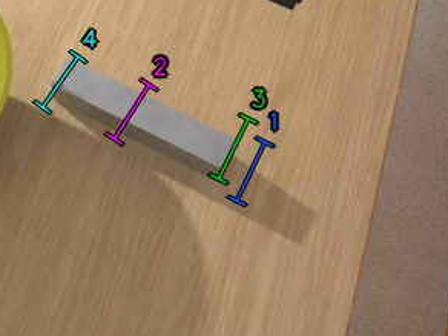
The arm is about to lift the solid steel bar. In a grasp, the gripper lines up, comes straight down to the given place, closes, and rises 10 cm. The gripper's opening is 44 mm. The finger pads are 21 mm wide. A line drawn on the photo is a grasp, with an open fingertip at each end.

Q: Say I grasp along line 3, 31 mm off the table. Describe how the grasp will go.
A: The fingers miss it, and close on air.
